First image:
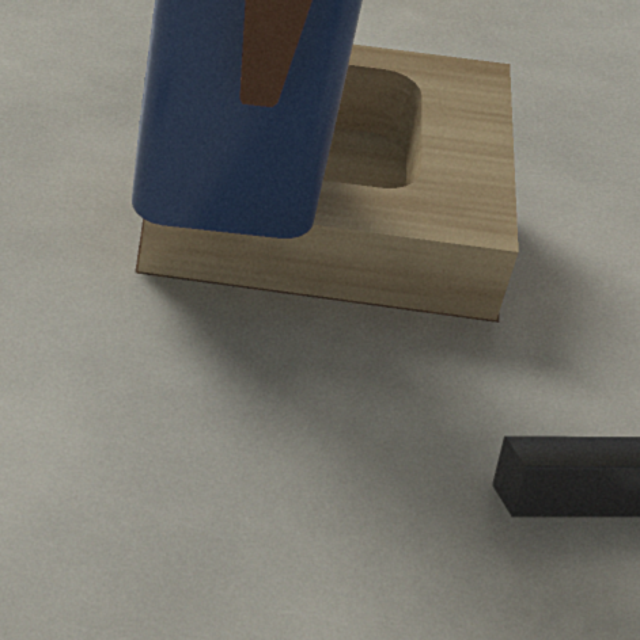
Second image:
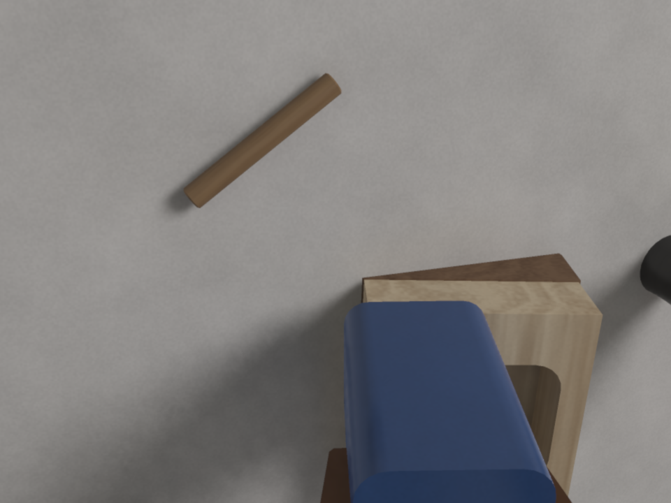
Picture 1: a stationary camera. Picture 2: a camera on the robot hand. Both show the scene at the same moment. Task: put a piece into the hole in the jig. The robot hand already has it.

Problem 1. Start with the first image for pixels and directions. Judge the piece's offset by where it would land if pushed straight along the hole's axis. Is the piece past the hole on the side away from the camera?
No
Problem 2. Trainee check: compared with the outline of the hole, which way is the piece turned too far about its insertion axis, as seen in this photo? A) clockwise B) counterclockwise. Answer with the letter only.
B
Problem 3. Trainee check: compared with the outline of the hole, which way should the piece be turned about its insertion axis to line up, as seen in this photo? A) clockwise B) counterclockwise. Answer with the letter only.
A
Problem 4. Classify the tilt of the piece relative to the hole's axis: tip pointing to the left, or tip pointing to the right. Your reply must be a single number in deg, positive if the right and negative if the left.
-0.1
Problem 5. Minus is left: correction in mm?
17.1 mm
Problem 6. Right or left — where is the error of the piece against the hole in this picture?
Left
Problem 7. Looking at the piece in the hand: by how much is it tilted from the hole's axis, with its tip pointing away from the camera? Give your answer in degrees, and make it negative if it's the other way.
0.7
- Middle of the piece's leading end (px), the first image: (224,170)
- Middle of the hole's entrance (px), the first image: (328,119)
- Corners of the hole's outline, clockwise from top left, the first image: (240,50), (422,74), (421,193), (228,167)
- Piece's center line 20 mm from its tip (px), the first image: (239,86)
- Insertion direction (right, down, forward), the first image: [-0.05, 0.69, 0.72]
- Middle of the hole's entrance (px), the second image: (484,425)
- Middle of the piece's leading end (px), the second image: (413,362)
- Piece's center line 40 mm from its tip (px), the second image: (436,475)
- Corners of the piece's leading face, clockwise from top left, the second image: (343,302), (487,300), (477,418), (343,420)
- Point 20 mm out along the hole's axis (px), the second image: (502,479)
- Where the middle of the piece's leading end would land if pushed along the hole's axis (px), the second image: (412,361)
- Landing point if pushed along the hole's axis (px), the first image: (224,172)
